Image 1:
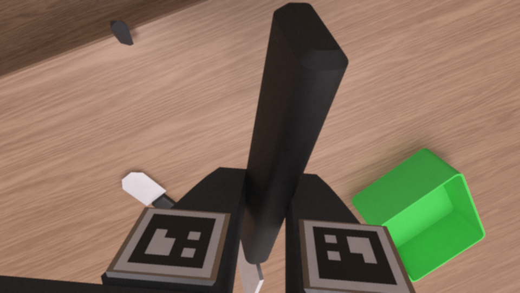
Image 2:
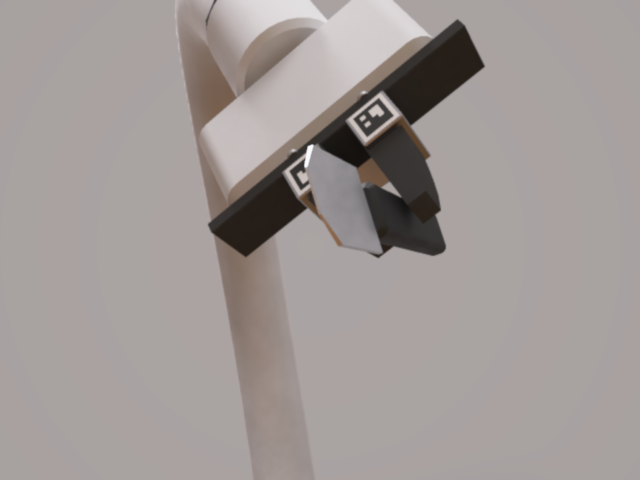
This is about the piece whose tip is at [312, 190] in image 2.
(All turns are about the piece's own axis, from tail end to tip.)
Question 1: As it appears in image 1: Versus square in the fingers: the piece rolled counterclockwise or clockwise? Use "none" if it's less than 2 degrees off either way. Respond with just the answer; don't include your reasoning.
counterclockwise
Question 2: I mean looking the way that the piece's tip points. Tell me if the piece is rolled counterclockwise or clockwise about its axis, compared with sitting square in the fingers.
counterclockwise
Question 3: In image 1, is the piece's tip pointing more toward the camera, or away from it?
away
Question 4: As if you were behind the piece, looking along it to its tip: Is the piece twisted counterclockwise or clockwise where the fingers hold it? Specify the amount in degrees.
counterclockwise, 19 degrees
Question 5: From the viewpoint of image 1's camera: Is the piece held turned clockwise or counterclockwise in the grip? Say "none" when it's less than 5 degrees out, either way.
counterclockwise
